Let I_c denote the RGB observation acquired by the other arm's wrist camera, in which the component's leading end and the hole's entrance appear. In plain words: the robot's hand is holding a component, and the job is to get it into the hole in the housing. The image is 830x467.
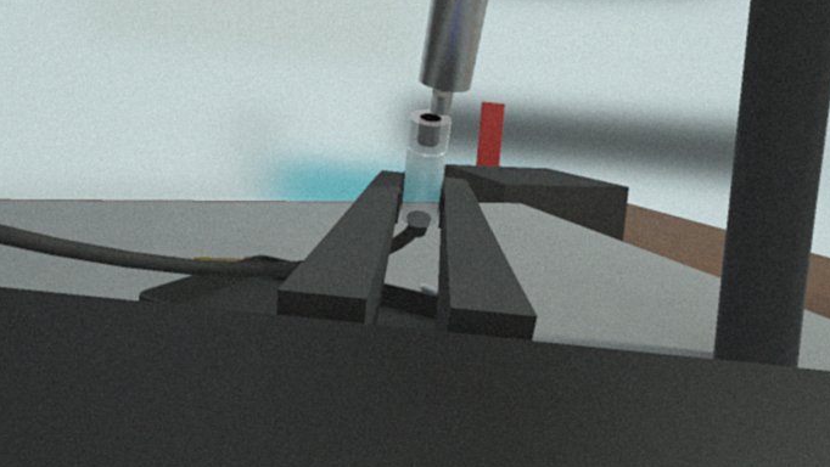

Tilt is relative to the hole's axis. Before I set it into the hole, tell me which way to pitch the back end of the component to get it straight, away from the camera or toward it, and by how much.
Toward the camera by 3°
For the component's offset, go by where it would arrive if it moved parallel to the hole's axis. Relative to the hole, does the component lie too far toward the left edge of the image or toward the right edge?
It lies too far toward the right edge.
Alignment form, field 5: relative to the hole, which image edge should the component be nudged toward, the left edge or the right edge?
Left edge
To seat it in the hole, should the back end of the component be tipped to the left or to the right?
left
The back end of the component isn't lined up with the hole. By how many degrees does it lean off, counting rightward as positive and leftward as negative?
+3°
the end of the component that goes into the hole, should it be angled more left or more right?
right
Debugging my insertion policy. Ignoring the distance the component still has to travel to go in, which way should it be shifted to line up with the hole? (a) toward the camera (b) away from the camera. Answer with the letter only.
b
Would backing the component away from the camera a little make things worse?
No
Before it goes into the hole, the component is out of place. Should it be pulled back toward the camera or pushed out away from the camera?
Pushed out
